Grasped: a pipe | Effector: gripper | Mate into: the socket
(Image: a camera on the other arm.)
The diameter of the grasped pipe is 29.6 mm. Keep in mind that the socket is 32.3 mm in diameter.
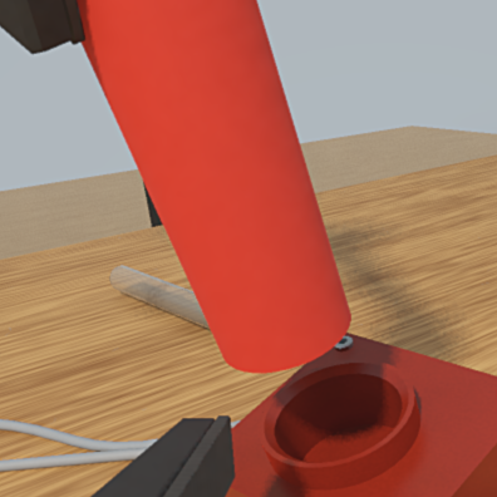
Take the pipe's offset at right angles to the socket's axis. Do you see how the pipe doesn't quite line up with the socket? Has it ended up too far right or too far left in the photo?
It's ended up too far left.
